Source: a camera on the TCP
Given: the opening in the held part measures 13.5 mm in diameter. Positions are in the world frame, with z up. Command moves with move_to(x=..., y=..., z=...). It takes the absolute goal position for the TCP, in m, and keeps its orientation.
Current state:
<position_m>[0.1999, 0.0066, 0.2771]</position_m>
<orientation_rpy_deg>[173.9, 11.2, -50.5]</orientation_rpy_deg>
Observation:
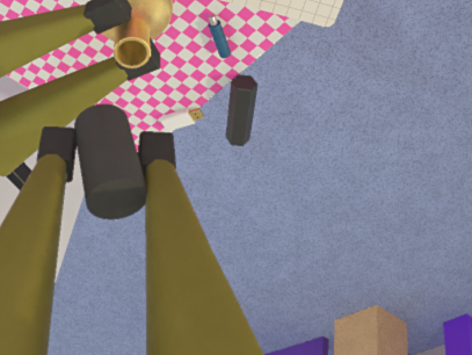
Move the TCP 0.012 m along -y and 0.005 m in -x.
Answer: move_to(x=0.1949, y=-0.0054, z=0.2771)
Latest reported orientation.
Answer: [173.9, 11.2, -50.5]
